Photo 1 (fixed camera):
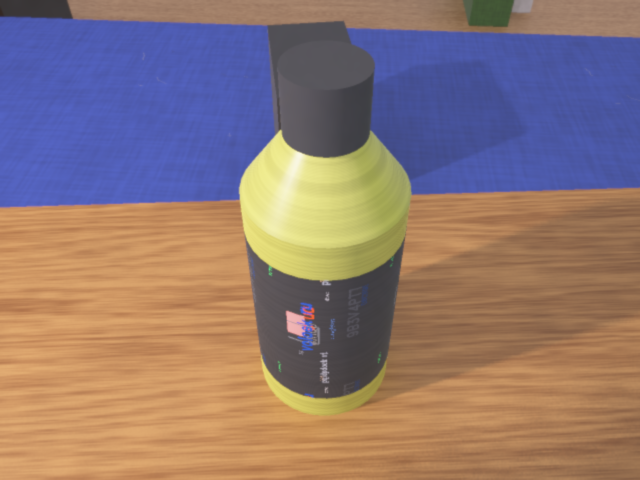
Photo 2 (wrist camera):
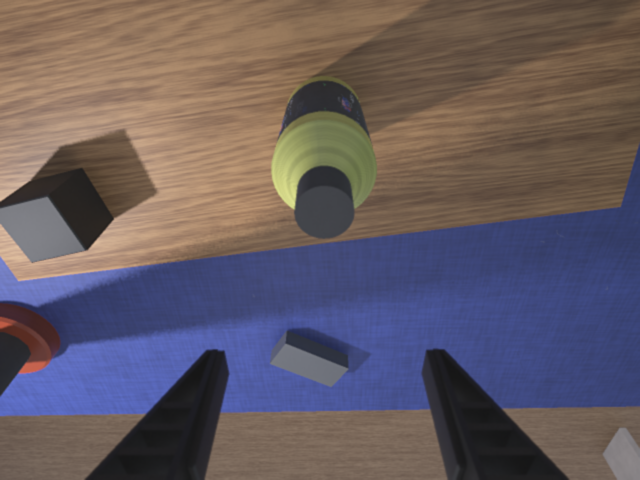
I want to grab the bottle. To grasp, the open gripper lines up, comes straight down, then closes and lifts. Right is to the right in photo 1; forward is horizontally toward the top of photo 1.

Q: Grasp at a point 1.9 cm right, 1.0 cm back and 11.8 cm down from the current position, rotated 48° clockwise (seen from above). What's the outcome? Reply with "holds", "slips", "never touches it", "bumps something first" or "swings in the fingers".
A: bumps something first
